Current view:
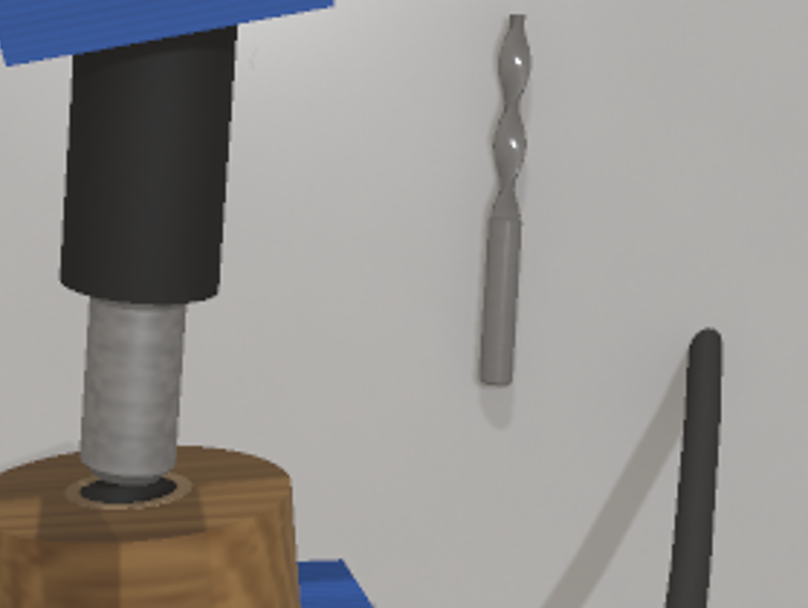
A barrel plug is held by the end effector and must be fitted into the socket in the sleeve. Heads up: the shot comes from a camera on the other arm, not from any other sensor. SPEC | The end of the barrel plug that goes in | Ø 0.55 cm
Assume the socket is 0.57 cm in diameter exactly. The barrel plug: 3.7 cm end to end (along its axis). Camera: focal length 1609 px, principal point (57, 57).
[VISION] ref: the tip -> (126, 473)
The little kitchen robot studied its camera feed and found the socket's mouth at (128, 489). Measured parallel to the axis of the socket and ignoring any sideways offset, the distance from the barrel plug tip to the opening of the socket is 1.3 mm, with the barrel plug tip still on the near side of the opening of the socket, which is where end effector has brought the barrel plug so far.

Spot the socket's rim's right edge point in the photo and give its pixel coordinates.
(177, 485)

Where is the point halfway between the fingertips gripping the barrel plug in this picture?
(161, 19)

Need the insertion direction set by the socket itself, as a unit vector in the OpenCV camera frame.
[0.08, 1.00, 0.02]

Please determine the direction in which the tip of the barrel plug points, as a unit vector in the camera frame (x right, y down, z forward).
[-0.06, 0.99, 0.10]

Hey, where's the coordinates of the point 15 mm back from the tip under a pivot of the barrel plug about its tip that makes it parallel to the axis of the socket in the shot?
(106, 211)

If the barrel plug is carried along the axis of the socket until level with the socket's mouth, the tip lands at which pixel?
(128, 496)

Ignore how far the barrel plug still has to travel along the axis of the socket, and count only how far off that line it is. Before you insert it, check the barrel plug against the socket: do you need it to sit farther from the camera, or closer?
Farther

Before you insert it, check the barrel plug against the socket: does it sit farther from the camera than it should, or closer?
Closer

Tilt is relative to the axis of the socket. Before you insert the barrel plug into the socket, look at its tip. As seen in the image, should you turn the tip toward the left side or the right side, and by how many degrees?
The right side, 8 degrees
